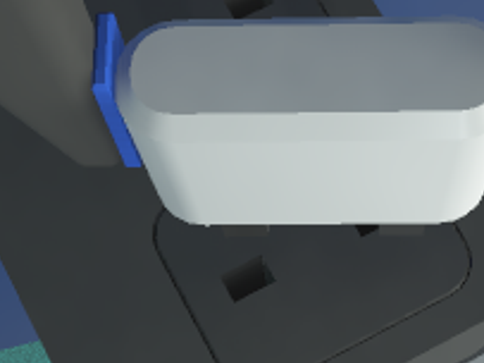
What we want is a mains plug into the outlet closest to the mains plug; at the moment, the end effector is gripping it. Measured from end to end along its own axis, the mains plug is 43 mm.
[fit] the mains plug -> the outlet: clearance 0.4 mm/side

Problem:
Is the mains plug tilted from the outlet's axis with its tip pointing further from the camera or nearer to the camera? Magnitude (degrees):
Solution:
further, 1 degree

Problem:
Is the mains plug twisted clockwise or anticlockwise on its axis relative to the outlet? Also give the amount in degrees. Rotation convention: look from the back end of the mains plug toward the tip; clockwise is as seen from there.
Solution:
clockwise, 28 degrees

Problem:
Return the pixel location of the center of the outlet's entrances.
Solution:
(311, 245)

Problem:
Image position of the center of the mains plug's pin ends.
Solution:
(323, 224)

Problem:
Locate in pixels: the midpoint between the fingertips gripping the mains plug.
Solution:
(318, 134)

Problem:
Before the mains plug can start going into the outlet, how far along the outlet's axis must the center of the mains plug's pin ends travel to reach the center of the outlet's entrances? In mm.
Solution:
9.3 mm

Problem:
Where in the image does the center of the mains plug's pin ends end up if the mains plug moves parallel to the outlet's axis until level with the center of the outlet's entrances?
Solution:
(323, 246)

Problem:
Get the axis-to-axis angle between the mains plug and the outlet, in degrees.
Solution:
2 degrees
